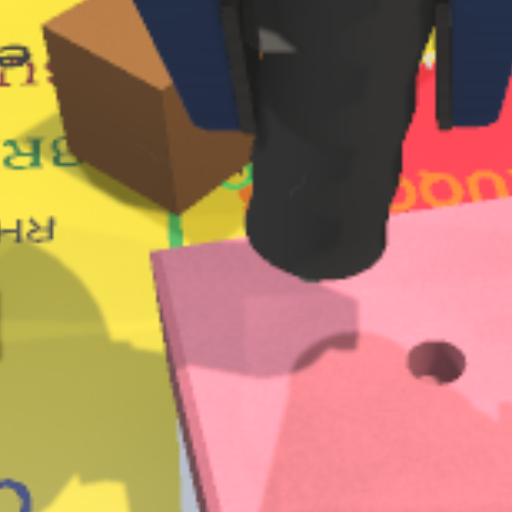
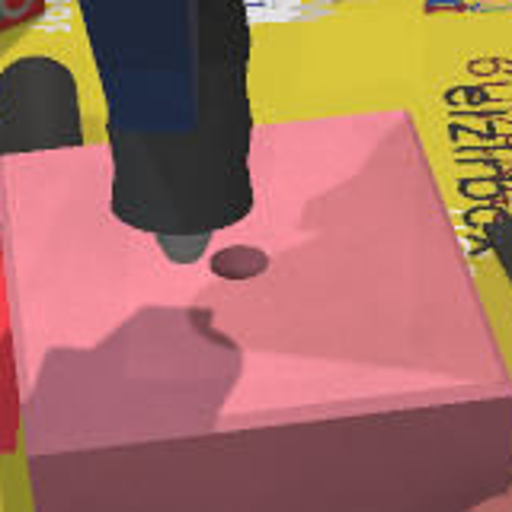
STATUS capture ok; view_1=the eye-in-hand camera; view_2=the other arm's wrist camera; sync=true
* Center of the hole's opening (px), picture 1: (436, 362)
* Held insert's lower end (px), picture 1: (310, 270)
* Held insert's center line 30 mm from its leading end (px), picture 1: (340, 70)
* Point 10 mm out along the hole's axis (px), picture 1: (441, 309)
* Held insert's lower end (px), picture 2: (184, 255)
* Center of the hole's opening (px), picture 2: (238, 262)
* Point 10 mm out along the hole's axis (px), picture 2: (235, 197)
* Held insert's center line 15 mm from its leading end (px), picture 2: (180, 141)
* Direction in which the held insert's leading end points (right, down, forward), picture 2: [0.02, 0.80, 0.60]
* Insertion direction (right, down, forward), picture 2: [0.04, 0.72, 0.69]
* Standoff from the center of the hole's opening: 12 mm
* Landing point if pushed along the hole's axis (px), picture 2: (190, 336)
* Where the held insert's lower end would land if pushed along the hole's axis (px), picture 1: (312, 336)

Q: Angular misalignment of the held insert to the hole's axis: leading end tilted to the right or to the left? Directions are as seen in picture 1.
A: Left

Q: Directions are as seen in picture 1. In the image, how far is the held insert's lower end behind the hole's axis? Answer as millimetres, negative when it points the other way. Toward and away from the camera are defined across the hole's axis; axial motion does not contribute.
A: 4

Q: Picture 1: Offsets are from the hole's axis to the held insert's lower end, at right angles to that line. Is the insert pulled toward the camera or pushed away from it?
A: pushed

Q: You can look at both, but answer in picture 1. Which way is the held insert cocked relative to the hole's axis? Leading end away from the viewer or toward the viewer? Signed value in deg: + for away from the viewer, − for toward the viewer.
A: 1

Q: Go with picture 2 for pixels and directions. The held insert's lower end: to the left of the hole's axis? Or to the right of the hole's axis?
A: Left

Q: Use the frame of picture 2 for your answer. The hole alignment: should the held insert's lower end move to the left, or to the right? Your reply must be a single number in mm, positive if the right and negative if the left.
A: 7

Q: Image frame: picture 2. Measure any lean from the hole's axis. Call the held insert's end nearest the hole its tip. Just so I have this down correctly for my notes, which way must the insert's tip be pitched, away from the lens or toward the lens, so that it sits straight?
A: Away

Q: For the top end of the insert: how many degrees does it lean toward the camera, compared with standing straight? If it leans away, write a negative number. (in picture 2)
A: -7°
